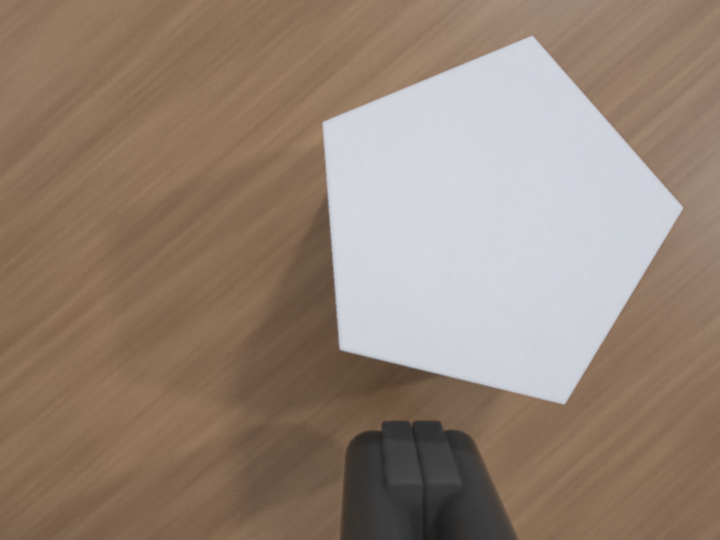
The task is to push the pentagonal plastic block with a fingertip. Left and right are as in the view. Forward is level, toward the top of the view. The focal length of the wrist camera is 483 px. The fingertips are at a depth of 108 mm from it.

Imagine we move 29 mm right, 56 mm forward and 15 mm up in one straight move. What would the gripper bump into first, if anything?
The pentagonal plastic block

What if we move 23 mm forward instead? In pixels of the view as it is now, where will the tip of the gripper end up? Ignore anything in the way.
(410, 352)
